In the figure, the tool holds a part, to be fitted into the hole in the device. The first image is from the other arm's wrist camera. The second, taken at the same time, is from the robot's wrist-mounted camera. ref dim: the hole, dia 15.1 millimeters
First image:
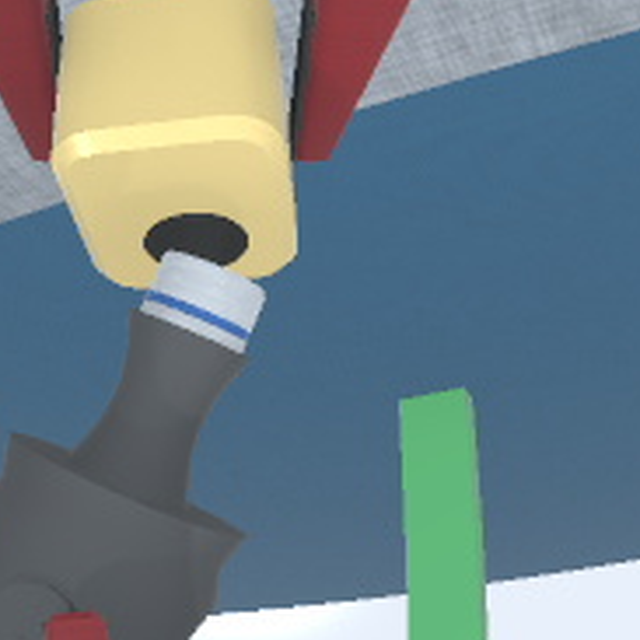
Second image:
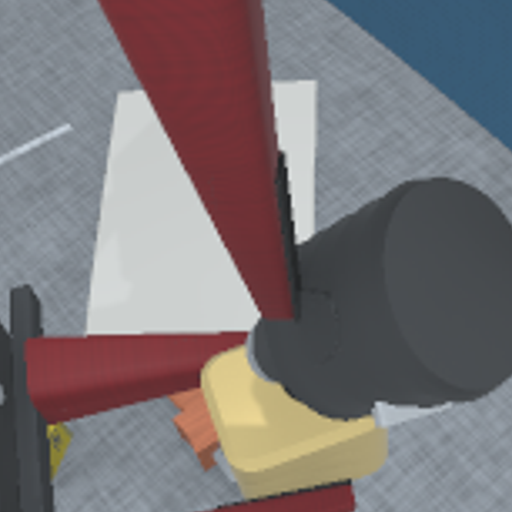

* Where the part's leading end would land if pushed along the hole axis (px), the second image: (281, 370)
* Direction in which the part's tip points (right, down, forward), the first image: [0.39, -0.92, 0.07]
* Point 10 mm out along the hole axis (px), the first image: (196, 303)

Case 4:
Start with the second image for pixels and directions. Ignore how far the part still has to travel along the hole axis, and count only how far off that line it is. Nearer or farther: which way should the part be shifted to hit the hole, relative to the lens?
Nearer

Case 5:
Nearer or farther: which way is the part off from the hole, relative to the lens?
Farther
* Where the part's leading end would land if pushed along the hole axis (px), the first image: (214, 215)
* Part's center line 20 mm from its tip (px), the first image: (157, 410)
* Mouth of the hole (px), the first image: (196, 243)
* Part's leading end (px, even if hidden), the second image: (276, 350)
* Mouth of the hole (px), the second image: (313, 373)
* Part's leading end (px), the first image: (216, 272)

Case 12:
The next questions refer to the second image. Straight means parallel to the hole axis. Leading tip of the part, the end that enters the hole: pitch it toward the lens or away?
Toward the lens

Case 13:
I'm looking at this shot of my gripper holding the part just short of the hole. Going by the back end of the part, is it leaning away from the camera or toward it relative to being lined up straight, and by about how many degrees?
Toward the camera, 26°

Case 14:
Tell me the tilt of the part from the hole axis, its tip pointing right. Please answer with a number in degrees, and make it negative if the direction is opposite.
-23

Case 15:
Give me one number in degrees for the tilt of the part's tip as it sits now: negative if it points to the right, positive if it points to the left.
+23°
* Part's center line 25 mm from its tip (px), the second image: (322, 333)

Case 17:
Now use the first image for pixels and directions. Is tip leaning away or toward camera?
toward

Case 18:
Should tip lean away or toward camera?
away
